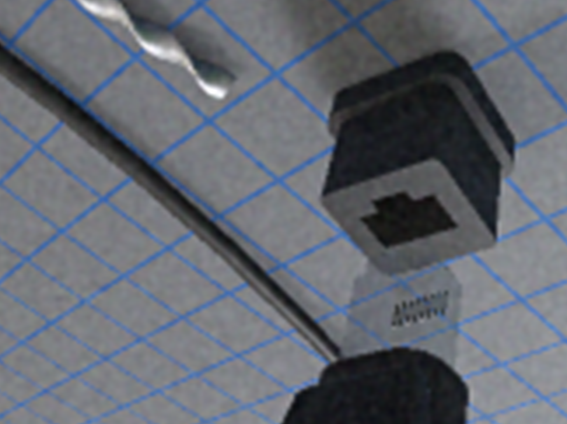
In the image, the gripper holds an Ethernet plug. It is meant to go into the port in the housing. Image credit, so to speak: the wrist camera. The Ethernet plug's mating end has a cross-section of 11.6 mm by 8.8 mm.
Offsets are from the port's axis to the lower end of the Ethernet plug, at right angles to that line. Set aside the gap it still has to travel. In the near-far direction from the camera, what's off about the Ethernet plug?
It's too near the camera.

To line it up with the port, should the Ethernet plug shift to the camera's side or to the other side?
the other side
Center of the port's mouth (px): x=408, y=222
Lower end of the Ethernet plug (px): x=408, y=279
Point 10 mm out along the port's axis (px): x=400, y=276
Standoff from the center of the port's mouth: 16.8 mm
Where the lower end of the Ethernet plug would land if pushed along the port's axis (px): x=422, y=183
